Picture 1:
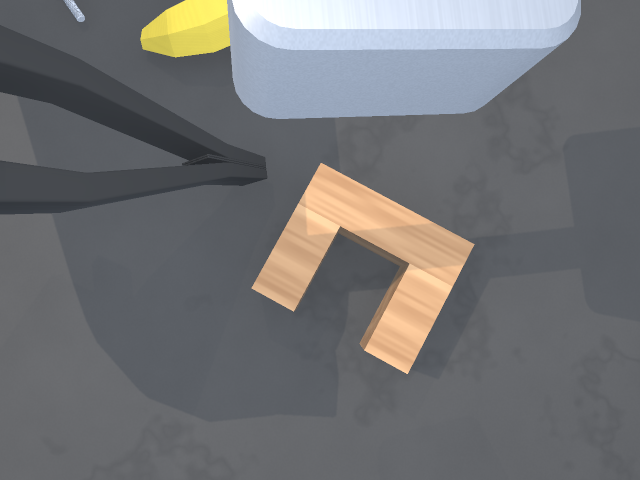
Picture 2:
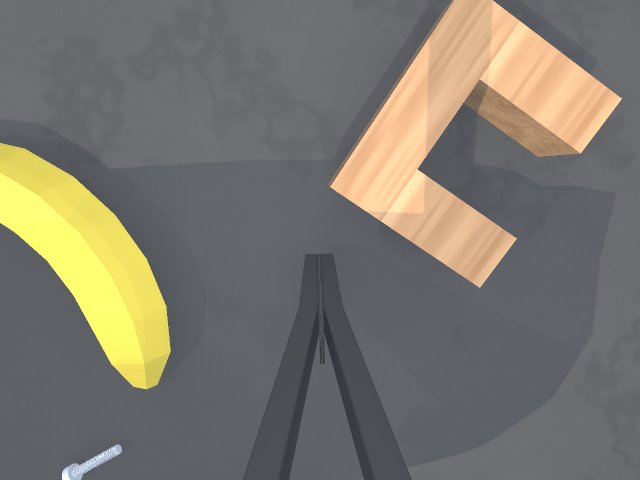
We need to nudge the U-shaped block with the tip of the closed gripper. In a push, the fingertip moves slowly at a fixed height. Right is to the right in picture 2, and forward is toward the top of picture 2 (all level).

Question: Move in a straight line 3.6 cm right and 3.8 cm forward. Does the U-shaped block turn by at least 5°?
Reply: No

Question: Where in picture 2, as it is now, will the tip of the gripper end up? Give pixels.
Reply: [419, 165]
